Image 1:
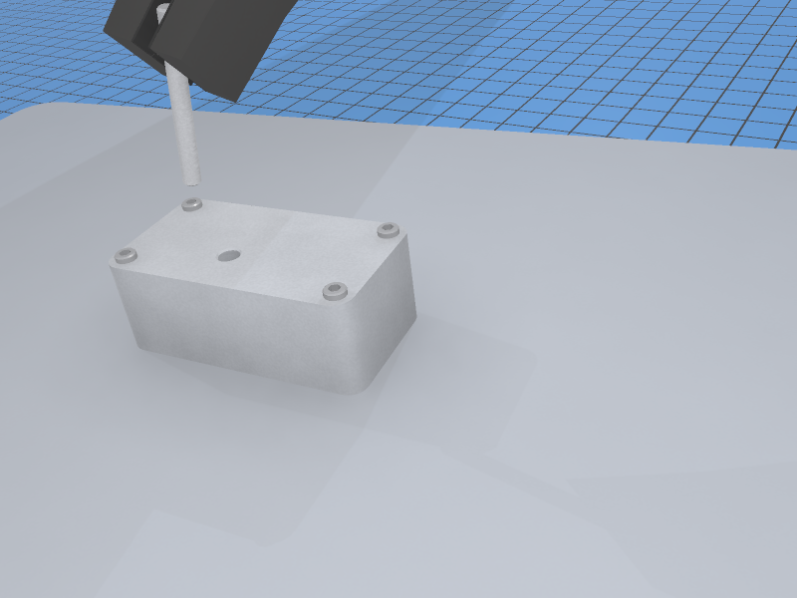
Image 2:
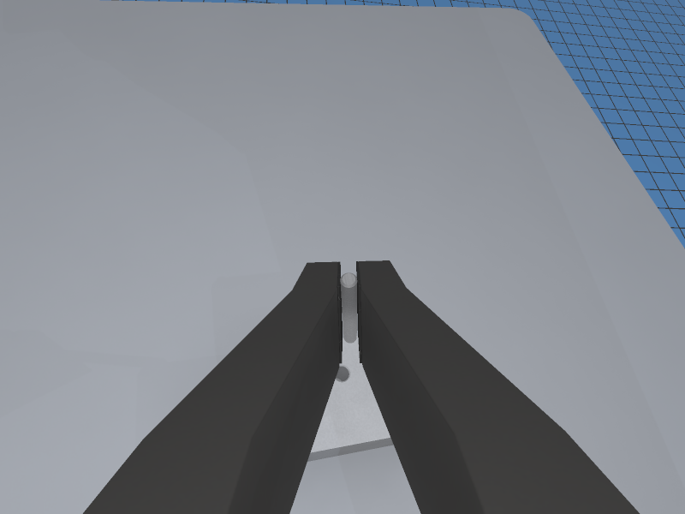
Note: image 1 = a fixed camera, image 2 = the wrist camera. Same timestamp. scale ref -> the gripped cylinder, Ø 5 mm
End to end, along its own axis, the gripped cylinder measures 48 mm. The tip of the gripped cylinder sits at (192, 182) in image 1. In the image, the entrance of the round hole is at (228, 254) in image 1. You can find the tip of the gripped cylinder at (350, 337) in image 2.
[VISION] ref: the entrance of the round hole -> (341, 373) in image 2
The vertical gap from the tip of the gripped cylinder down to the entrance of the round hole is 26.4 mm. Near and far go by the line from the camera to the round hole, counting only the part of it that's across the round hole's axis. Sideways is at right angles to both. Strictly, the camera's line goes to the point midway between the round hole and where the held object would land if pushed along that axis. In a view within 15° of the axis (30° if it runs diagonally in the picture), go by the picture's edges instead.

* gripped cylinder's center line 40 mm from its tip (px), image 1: (171, 39)
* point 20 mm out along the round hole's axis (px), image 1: (213, 193)
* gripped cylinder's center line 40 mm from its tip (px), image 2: (349, 291)
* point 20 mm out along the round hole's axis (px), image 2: (349, 358)
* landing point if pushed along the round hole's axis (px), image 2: (340, 359)
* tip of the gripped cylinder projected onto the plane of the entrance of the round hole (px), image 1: (214, 265)

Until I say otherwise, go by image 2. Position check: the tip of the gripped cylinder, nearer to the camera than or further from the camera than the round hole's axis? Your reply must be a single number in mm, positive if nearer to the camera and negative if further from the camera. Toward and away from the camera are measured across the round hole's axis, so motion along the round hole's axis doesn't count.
-5.4

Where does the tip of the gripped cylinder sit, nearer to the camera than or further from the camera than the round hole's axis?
further

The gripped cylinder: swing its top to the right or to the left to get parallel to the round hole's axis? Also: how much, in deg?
right, 9°

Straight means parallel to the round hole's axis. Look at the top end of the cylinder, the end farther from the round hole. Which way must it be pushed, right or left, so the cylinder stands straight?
Right

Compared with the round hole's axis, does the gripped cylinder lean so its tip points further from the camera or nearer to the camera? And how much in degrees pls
further, 4°
